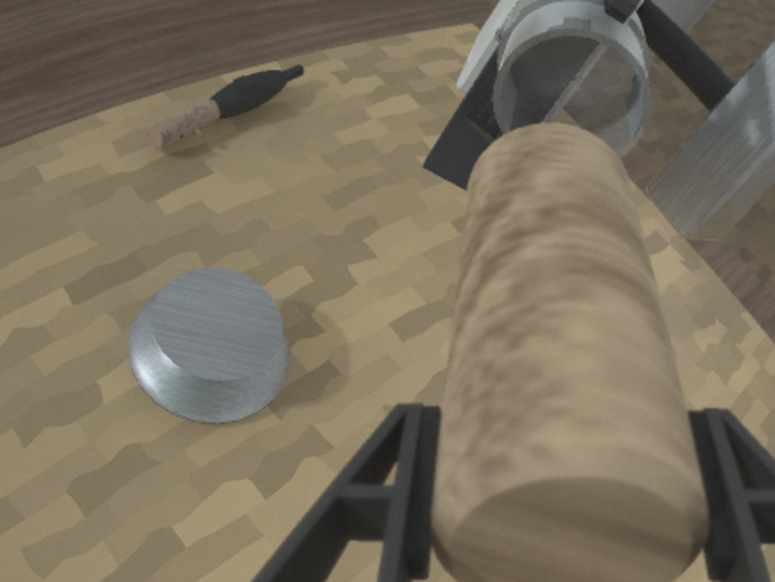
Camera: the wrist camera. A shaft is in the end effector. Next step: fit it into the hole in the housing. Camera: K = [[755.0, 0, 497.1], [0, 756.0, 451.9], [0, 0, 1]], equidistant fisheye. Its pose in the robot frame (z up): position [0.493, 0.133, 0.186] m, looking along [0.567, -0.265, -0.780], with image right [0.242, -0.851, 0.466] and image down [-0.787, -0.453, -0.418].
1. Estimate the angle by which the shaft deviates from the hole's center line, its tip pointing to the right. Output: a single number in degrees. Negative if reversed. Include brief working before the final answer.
Tip at (548, 192)
50 mm back along its center line: (562, 388)
If it were straight, that would be at (529, 392)
The difference has a component of 32.0 px to the right
At about 8.48 px/mm, that's 32.0 / 8.48 = 3.8 mm
Its back end leans asin(3.8 / 50) = 4° that way, so its tip points to the left
Answer: -4

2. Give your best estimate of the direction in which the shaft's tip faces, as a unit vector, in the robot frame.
[0.97, 0.13, -0.22]

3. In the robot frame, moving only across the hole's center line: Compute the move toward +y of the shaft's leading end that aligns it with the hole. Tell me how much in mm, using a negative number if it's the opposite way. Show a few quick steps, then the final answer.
Move to the right ≈ 3.1 mm, along [0.15, -0.87, 0.47]
Move away from the viewer ≈ -6.7 mm, along [-0.11, -0.49, -0.87]
y: 3.1 × -0.87 + -6.7 × -0.49 = 0.6 mm
Answer: +0.6

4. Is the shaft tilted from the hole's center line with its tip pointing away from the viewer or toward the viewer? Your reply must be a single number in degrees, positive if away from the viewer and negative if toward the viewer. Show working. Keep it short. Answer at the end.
If it were straight, the shaft would be seen about 28° from end-on
It's seen about 27° from end-on
Its back end leans 28 - 27 = 1° toward the viewer, so its tip points away from the viewer
Answer: +1

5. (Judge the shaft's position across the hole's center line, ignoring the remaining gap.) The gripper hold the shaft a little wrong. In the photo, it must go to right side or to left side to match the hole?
Right side

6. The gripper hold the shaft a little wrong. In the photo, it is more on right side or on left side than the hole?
Left side

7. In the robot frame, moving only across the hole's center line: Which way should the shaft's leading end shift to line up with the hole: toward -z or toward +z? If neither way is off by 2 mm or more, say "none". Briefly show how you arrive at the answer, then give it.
Move to the right ≈ 3.1 mm, along [0.15, -0.87, 0.47]
Move away from the viewer ≈ -6.7 mm, along [-0.11, -0.49, -0.87]
z: 3.1 × 0.47 + -6.7 × -0.87 = 7.3 mm
Answer: +z

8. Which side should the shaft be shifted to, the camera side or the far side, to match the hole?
The camera side, 6.7 mm.

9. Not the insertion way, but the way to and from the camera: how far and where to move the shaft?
6.7 mm closer to the camera
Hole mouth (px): (572, 102)
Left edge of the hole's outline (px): (500, 98)
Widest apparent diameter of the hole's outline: 142 px
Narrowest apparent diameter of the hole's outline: 128 px
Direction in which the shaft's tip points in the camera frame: [0.02, -0.73, 0.68]
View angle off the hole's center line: 21 deg
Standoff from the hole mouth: 26.3 mm
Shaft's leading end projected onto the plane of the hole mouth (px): (554, 132)
